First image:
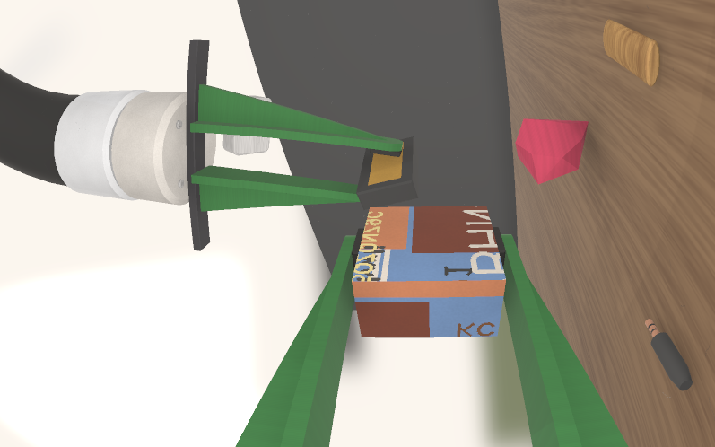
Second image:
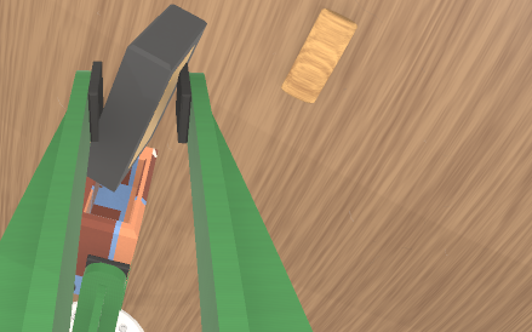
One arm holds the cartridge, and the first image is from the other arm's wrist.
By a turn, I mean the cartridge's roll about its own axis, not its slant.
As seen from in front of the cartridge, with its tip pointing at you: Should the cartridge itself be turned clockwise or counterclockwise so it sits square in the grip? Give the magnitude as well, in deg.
24 degrees clockwise
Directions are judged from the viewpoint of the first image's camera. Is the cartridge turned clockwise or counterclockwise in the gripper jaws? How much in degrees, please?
24 degrees counterclockwise
